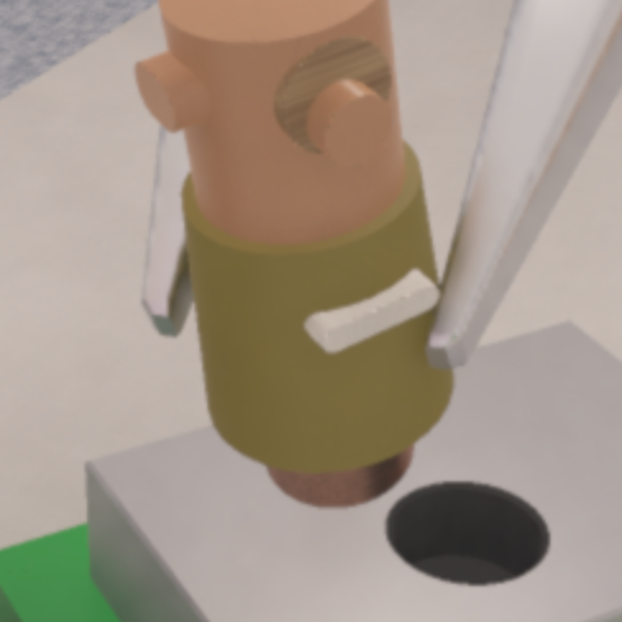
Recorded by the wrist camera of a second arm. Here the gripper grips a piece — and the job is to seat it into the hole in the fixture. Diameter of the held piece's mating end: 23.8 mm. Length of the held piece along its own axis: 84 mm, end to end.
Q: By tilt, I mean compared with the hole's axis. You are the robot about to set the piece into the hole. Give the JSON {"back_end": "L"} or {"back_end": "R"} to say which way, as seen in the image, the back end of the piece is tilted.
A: {"back_end": "L"}

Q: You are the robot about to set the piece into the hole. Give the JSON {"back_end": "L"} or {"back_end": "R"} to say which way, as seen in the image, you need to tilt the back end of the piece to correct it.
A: {"back_end": "R"}

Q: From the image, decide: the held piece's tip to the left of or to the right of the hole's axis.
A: left

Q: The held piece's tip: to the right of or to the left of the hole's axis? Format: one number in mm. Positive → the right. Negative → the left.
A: -21

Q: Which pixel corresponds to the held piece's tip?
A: (340,457)

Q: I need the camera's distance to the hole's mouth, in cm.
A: 27.5 cm

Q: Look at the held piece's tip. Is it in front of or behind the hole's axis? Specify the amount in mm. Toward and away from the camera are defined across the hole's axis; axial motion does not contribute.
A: 4 mm behind

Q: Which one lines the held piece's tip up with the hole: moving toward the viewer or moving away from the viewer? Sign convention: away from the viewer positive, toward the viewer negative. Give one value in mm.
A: -4

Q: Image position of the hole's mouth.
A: (467,531)

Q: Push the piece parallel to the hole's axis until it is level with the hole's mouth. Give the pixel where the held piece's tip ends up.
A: (337,503)

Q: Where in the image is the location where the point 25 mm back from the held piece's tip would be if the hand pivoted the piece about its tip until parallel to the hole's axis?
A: (347,325)

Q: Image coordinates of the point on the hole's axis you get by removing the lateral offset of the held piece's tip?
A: (472,485)

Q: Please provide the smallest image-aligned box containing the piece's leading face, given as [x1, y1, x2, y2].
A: [270, 410, 410, 508]

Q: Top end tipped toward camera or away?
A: toward

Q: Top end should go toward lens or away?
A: away

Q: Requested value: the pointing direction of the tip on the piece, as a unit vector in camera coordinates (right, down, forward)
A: [0.11, 0.76, 0.64]

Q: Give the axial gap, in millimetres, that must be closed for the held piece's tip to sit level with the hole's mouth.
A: 9 mm

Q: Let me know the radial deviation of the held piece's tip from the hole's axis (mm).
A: 22
